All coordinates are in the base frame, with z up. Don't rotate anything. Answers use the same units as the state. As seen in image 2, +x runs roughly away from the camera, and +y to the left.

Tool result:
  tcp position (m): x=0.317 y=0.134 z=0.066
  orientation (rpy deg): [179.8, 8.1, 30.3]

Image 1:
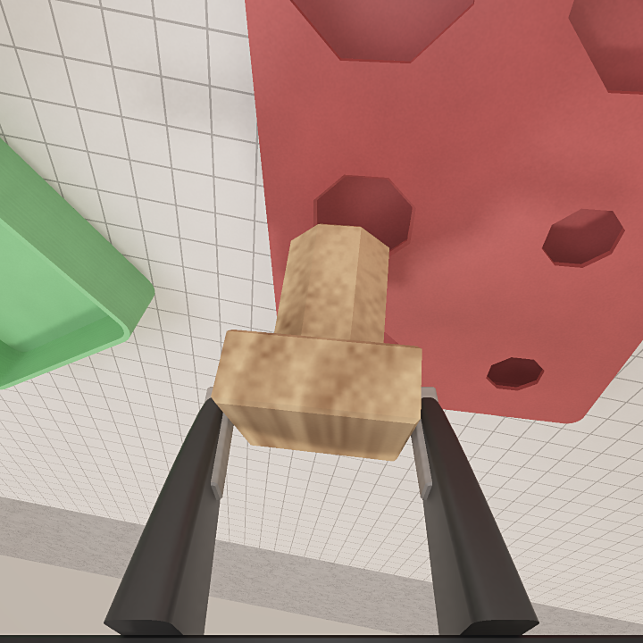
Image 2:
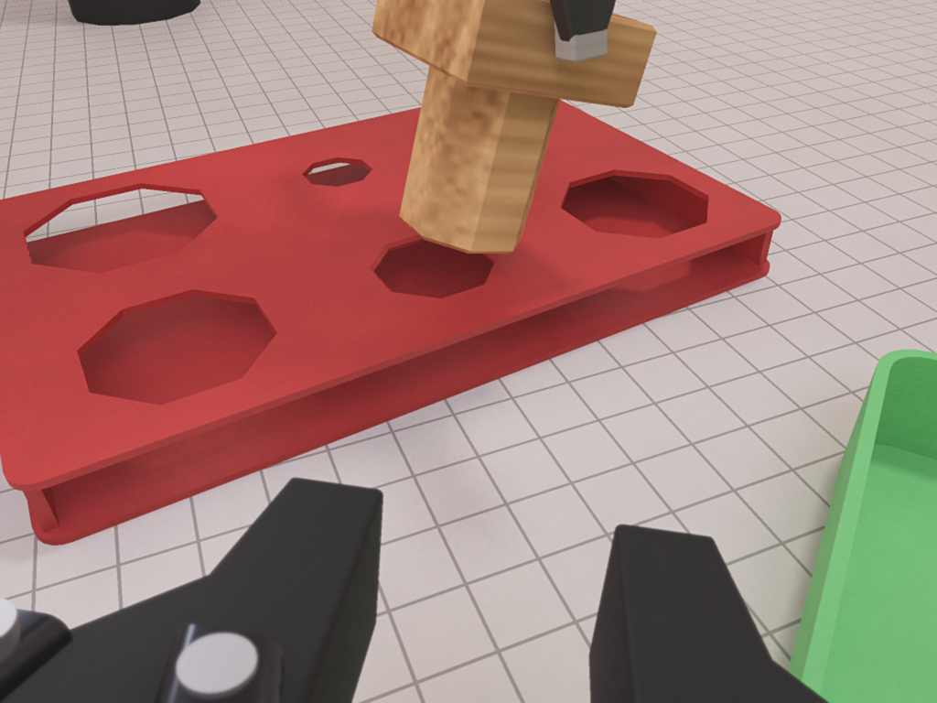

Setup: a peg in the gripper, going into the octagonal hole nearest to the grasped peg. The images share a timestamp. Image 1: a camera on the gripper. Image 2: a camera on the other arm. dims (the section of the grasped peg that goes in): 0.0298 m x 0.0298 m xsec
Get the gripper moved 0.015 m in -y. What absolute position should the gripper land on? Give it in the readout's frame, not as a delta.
x=0.317 y=0.119 z=0.066
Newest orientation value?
[179.8, 8.1, 30.3]
